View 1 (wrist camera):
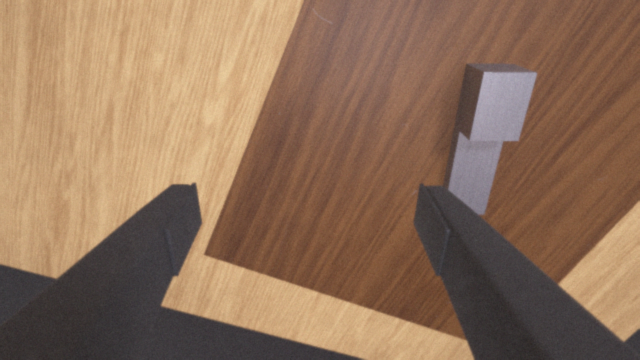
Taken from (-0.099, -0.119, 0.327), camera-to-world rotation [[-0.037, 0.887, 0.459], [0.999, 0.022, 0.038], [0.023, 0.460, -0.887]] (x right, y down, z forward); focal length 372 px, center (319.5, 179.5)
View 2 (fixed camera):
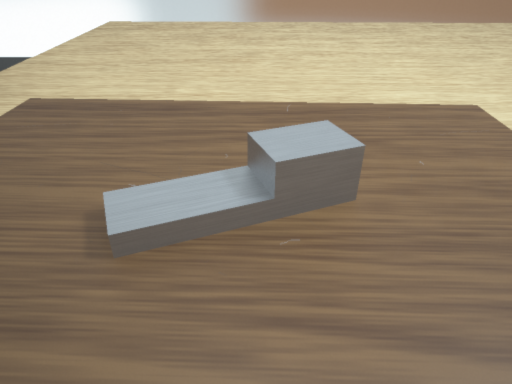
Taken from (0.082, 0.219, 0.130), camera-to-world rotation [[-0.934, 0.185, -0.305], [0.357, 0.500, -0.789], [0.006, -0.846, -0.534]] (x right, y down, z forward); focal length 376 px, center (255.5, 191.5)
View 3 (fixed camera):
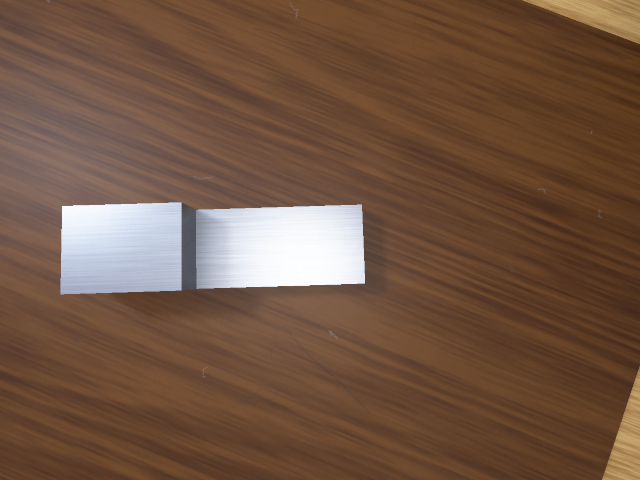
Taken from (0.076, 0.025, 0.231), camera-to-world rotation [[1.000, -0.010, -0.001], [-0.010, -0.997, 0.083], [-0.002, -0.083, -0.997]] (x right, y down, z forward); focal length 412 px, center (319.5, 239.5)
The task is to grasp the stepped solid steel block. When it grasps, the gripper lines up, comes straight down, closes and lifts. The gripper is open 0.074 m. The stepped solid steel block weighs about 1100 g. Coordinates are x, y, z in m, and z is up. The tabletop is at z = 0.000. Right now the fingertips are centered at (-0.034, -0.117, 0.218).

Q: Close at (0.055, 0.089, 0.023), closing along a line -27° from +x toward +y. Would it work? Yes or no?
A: No
